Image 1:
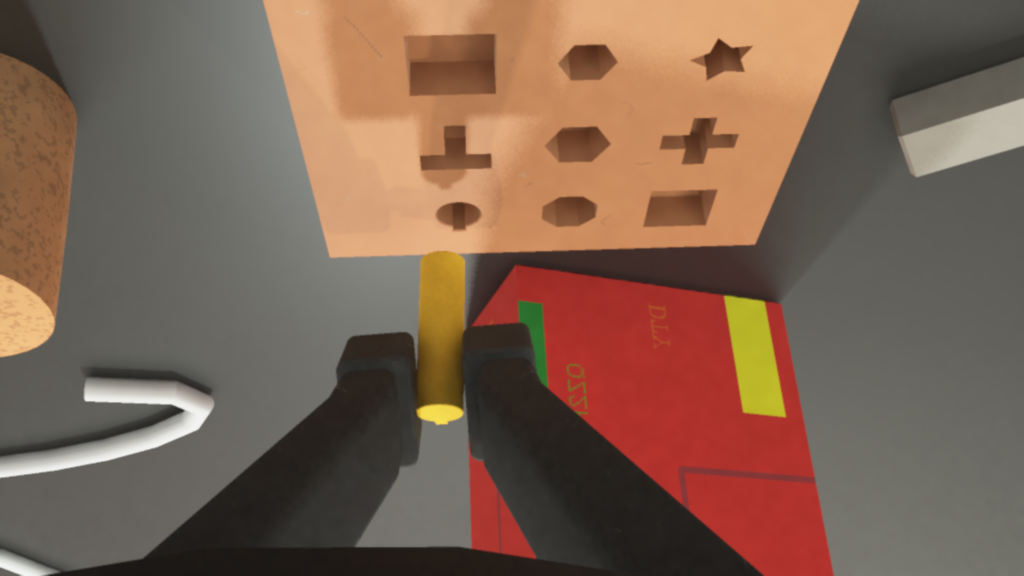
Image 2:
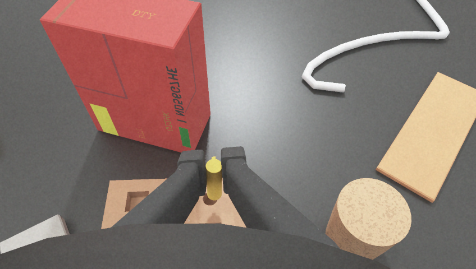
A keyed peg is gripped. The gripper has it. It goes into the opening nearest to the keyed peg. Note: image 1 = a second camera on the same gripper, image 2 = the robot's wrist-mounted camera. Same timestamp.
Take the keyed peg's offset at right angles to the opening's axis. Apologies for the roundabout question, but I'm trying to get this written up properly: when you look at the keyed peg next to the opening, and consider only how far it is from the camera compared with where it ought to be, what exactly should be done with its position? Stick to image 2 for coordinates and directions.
Move it farther from the camera
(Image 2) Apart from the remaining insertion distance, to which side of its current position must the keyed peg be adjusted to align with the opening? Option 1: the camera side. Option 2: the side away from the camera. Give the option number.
2
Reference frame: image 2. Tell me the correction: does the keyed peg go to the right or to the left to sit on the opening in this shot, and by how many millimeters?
To the left, 3 millimeters
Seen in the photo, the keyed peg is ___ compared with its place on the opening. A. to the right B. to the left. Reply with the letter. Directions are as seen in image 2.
A
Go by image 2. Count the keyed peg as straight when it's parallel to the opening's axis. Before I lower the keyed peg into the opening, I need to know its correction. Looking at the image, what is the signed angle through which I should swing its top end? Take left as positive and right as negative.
2°
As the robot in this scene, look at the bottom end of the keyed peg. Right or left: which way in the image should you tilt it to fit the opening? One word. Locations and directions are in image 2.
right
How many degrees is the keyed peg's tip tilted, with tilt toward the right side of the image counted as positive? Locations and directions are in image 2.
-2°
